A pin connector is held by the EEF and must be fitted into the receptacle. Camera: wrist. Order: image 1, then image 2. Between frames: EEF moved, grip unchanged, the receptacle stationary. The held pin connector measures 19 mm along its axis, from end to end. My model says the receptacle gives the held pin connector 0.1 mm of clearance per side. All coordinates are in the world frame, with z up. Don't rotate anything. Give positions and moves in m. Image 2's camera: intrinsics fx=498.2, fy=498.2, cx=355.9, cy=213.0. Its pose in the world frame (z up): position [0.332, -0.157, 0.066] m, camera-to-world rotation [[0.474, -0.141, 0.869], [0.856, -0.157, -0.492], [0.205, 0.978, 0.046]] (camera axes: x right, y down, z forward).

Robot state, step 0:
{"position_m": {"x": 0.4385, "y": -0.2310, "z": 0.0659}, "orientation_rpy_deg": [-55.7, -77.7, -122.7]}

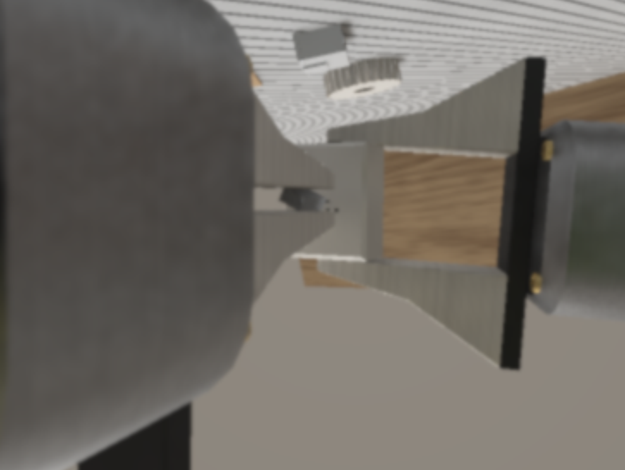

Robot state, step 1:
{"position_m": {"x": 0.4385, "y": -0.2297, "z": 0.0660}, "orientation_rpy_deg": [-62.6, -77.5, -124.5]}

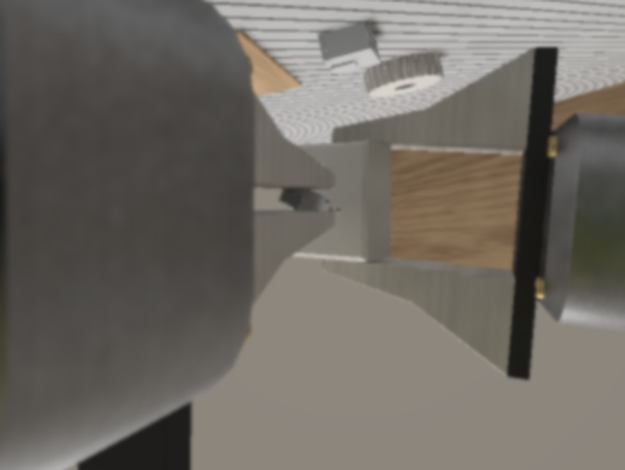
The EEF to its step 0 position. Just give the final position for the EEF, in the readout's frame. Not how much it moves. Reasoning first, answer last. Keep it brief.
Now at {"x": 0.4385, "y": -0.2297, "z": 0.0660}
Move by {"x": 0.0000, "y": -0.0013, "z": -0.0001}
x: 0.4385 + 0.0000 = 0.4385
y: -0.2297 - 0.0013 = -0.2310
z: 0.0660 - 0.0001 = 0.0659
So: {"x": 0.4385, "y": -0.2310, "z": 0.0659}
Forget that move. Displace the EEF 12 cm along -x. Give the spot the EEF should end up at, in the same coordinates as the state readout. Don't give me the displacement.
{"x": 0.3185, "y": -0.2297, "z": 0.0660}
